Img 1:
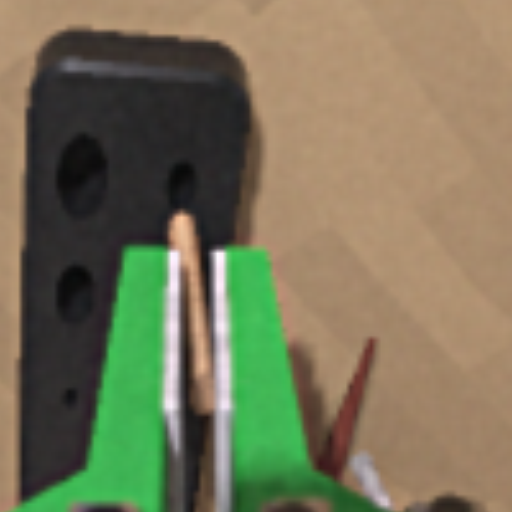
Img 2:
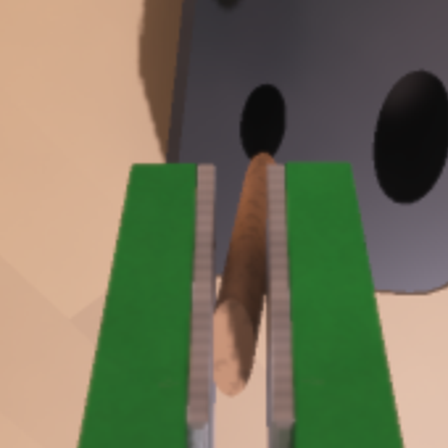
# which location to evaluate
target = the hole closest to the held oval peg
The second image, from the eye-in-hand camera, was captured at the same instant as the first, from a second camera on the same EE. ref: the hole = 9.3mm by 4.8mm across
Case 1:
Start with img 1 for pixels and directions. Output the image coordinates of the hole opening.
(181, 185)
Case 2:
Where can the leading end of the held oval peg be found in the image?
(182, 234)
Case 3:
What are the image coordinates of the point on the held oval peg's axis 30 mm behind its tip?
(203, 388)
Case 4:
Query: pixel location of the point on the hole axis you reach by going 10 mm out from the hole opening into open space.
(182, 220)
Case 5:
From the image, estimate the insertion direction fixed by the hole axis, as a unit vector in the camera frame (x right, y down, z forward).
[-0.07, -0.39, 0.92]
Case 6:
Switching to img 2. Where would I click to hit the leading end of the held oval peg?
(262, 193)
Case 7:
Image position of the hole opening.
(263, 123)
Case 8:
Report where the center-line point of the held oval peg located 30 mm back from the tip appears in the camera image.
(232, 341)
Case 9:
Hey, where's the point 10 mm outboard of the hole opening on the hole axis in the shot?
(262, 172)
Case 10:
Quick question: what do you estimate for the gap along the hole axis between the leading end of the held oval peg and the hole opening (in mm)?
13.8 mm
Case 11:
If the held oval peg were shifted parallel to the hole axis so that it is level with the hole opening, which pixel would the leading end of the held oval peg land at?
(264, 124)
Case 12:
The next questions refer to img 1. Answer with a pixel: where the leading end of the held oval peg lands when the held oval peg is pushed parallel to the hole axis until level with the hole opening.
(181, 185)
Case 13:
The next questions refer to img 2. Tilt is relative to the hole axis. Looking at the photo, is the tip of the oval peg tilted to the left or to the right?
To the right.
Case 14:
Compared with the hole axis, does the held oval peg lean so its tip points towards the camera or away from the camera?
away
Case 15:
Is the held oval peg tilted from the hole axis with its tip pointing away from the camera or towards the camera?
away
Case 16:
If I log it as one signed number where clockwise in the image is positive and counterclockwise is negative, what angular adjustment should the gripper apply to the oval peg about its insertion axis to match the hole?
6°
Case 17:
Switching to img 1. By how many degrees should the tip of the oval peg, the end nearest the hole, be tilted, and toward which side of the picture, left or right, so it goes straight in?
4° to the right
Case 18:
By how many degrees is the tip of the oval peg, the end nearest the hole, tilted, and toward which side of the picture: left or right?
4° to the left
